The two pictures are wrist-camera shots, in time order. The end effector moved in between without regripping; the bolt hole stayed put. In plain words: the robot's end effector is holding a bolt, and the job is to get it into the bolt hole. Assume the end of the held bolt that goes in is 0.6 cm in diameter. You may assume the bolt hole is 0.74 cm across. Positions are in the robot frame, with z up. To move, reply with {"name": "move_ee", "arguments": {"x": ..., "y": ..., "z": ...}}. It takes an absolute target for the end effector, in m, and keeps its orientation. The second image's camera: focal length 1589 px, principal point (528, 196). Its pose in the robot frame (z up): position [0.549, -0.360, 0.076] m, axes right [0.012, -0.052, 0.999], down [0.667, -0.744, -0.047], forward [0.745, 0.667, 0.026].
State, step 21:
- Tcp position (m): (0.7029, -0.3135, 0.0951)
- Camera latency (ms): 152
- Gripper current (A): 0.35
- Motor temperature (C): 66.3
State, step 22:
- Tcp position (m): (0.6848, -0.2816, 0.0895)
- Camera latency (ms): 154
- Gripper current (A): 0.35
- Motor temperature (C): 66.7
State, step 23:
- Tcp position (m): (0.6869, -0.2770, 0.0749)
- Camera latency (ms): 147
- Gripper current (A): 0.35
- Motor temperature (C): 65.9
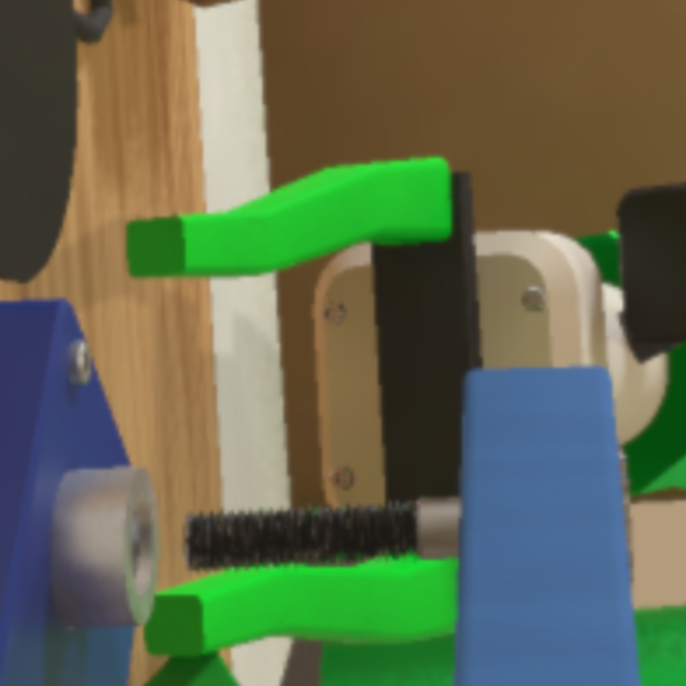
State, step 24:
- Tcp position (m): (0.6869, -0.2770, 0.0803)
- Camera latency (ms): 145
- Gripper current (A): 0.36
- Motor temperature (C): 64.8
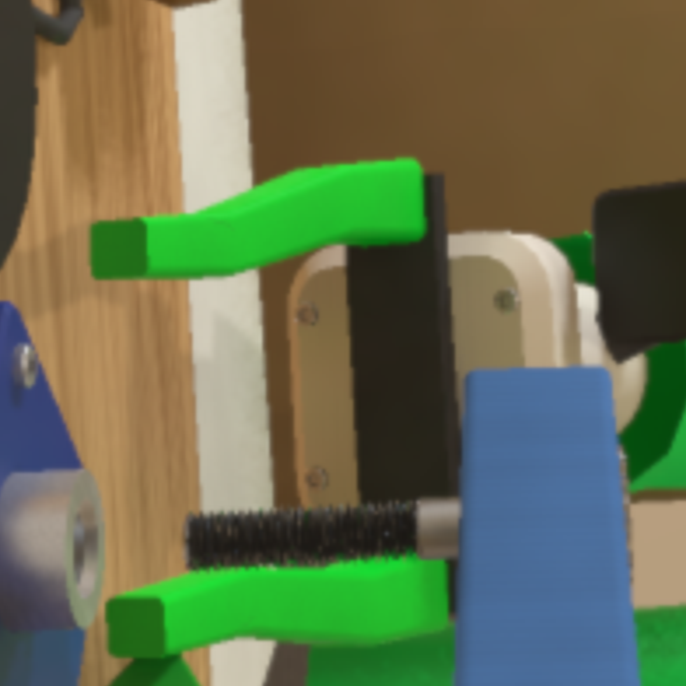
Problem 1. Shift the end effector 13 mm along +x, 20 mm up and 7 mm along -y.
{"name": "move_ee", "arguments": {"x": 0.6999, "y": -0.2840, "z": 0.1003}}

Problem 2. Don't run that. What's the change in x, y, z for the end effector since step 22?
(0.0021, 0.0046, -0.0092)
